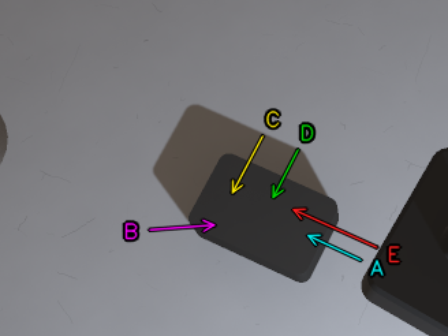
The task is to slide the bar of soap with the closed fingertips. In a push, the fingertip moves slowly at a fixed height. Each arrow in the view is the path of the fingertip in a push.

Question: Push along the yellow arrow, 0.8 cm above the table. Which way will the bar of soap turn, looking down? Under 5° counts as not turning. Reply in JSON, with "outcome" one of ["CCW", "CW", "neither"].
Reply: {"outcome": "CCW"}

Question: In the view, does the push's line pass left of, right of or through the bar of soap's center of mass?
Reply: Left of it

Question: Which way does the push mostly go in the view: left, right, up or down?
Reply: down
